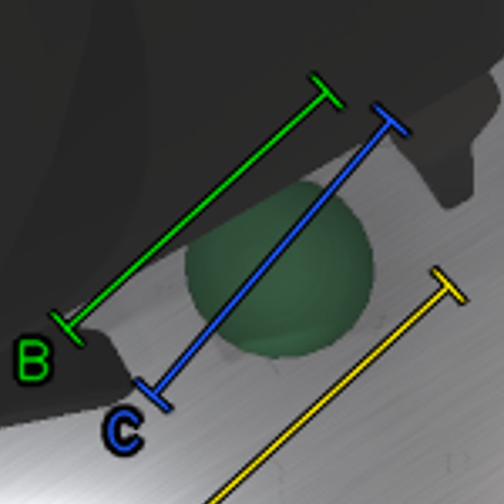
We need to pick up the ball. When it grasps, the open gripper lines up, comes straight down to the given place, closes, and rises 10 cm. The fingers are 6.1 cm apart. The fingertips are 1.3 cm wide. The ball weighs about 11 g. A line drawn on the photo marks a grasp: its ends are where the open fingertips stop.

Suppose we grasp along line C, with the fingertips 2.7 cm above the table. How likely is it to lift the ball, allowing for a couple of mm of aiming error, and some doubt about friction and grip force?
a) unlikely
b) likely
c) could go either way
a
